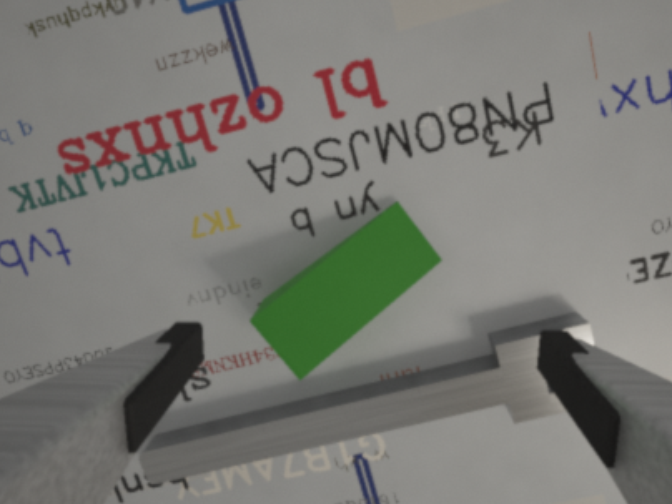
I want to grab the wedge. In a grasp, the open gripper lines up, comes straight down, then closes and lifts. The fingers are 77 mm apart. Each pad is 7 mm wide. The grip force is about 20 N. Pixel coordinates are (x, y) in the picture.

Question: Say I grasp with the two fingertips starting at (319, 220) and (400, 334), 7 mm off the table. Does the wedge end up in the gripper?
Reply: Yes.
